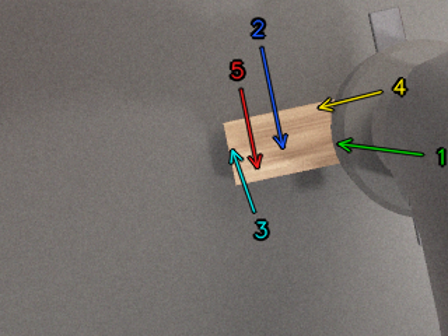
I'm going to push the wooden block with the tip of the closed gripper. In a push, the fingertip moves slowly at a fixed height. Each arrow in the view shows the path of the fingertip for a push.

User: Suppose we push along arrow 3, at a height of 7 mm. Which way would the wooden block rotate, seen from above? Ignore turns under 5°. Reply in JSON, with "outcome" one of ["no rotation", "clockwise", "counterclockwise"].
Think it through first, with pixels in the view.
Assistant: The push goes from (254, 211) to (232, 150).
In the view, it goes mostly up.
The center of mass is at (293, 139).
The push's line passes left of the center of mass.
Pushing up, left of the center of mass, turns it clockwise.
Answer: {"outcome": "clockwise"}
